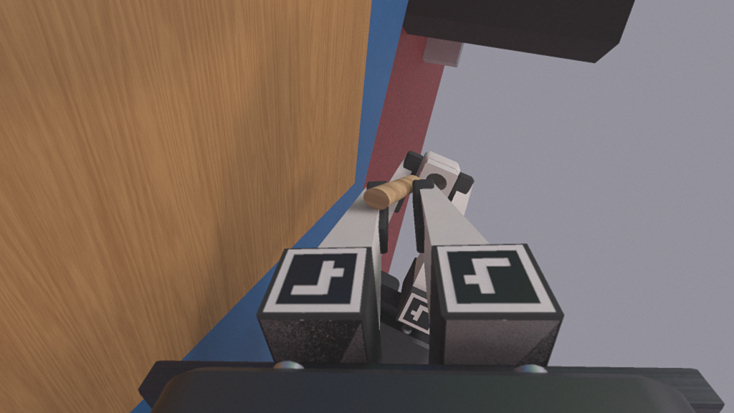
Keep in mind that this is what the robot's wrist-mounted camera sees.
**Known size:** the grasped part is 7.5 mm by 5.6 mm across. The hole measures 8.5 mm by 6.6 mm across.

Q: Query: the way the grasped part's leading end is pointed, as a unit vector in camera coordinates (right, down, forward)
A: [0.34, -0.16, 0.93]

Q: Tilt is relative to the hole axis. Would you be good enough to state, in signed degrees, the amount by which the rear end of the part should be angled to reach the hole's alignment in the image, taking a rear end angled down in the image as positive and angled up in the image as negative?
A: +7°

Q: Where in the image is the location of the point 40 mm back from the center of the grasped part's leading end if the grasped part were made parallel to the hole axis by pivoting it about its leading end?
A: x=401, y=213

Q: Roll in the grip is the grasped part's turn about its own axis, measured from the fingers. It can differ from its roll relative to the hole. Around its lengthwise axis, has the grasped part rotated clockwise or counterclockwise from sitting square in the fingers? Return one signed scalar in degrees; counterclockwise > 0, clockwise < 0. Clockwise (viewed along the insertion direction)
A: -20

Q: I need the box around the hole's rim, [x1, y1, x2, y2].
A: [425, 173, 446, 190]

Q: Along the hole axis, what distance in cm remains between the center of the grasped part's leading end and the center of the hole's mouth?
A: Unclear from nearly end-on: about 0 to 0.8 cm. A side view would settle it.

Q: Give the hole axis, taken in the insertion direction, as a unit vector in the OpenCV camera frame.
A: [0.21, -0.28, 0.94]

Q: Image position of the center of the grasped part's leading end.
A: x=412, y=182

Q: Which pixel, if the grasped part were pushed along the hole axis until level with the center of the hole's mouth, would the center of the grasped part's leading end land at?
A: x=413, y=180

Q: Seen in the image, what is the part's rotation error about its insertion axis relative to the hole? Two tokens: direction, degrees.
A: anticlockwise 6

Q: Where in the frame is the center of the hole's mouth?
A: x=435, y=182
